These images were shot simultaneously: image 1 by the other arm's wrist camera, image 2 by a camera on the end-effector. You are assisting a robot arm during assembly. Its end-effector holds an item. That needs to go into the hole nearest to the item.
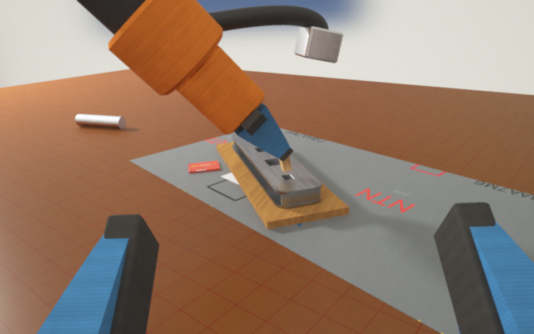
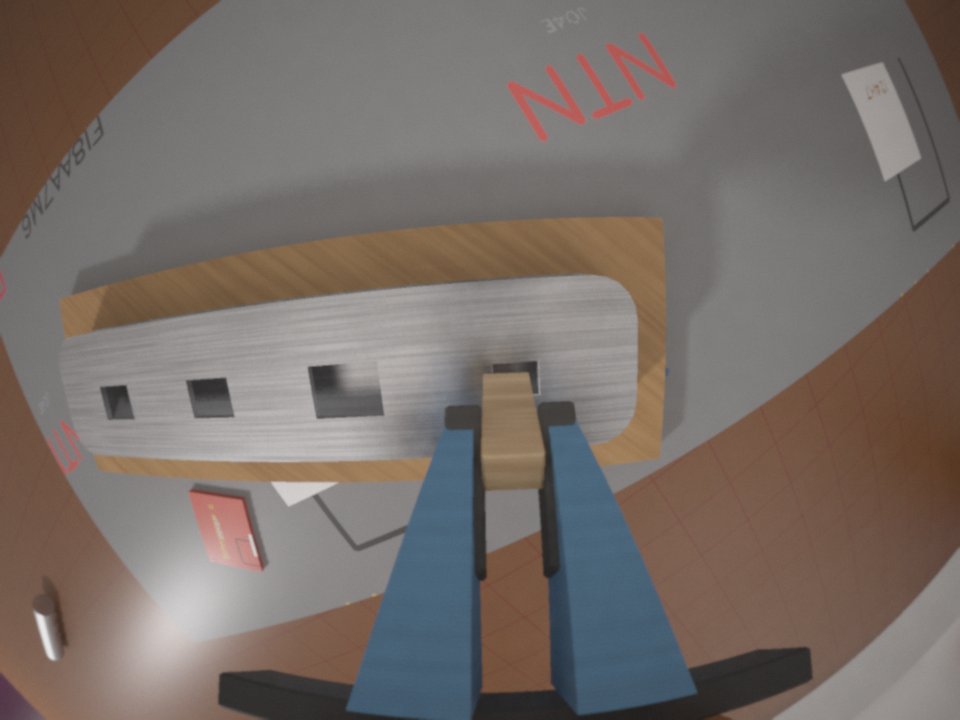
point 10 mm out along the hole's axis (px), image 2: (520, 392)
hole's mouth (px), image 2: (516, 379)
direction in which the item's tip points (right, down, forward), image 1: [0.20, 0.91, 0.37]
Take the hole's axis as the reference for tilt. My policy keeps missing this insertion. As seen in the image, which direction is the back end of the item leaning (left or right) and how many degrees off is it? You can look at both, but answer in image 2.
Left, 4 degrees
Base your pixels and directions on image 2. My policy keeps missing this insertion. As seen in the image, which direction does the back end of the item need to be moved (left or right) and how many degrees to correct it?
Right, 4 degrees
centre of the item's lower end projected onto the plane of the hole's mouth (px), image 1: (286, 176)
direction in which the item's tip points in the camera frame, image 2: [0.02, -0.38, 0.92]
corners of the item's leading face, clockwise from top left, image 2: (485, 375), (526, 373), (526, 399), (486, 400)
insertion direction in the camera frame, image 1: [0.03, 0.93, 0.36]
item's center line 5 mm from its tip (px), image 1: (285, 164)
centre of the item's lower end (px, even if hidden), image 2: (506, 387)
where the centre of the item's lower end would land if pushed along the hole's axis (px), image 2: (504, 380)
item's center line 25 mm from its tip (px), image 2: (512, 456)
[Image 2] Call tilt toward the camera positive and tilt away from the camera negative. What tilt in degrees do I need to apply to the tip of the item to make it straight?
-9°
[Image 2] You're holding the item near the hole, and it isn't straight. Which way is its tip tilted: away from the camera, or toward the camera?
toward
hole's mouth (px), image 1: (287, 177)
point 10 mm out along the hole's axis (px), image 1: (287, 166)
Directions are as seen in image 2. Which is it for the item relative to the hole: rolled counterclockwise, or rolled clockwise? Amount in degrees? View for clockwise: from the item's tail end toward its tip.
clockwise, 1°
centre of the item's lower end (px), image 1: (286, 169)
